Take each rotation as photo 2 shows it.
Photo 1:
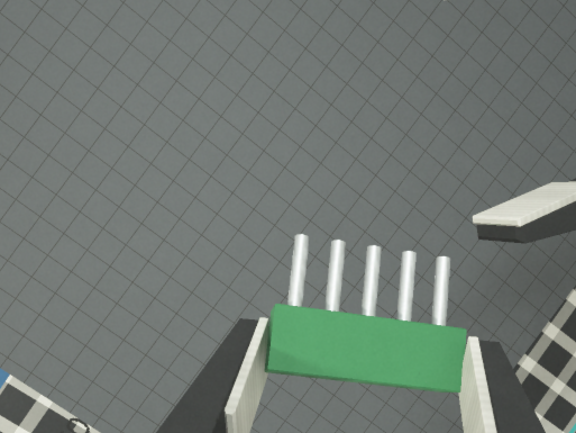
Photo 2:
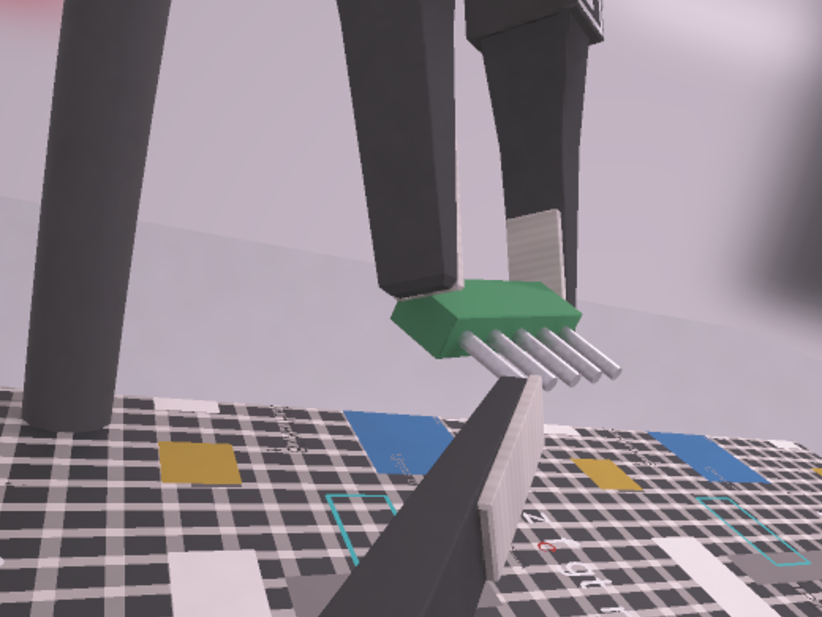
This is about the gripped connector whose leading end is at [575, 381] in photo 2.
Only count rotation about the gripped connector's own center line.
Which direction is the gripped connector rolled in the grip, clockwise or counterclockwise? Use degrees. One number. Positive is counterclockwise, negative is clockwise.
15

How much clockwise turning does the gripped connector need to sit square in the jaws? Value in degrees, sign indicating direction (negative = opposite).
15
